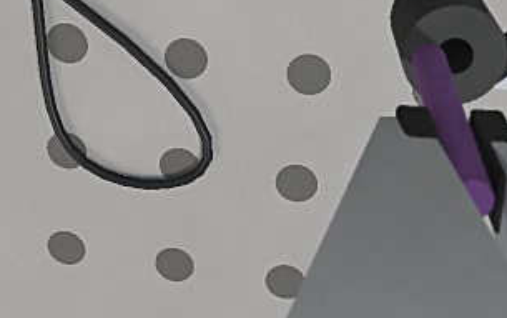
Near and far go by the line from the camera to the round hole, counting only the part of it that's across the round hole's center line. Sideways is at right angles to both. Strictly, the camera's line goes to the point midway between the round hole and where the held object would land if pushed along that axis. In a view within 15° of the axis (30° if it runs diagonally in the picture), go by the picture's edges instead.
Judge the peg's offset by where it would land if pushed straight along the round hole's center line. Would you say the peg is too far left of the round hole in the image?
Yes
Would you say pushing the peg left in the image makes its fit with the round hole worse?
Yes
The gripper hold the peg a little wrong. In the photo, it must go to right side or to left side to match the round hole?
Right side
